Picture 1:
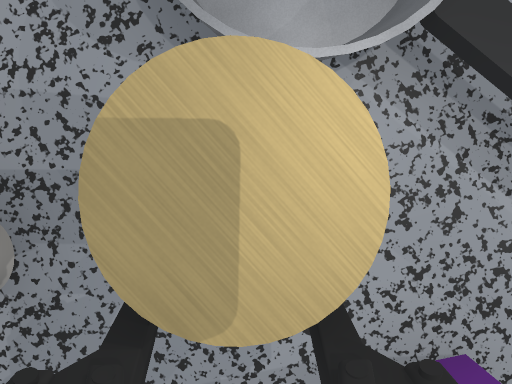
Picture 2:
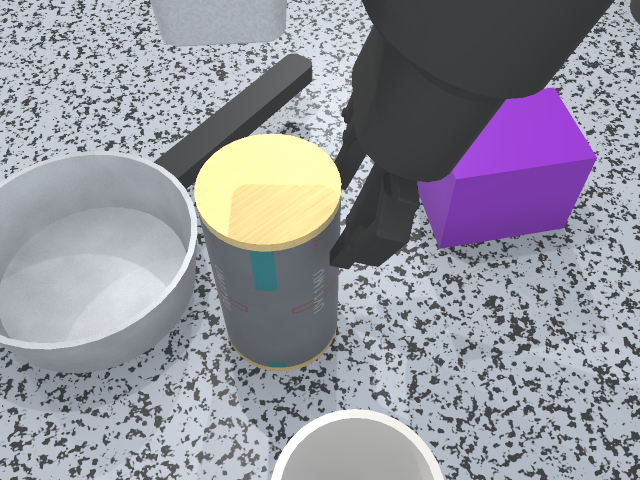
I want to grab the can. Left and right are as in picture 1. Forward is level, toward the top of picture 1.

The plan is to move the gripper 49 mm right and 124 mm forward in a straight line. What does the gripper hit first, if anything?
The can
